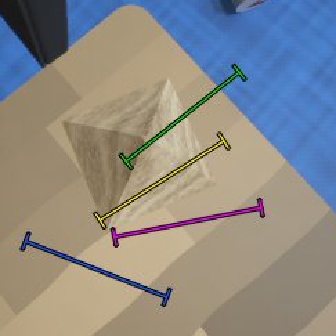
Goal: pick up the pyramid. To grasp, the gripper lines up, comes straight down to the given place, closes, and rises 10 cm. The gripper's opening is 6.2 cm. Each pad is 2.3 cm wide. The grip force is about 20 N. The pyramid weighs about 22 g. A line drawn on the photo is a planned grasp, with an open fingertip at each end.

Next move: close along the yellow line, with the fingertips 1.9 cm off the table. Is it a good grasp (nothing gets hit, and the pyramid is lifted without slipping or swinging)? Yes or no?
No
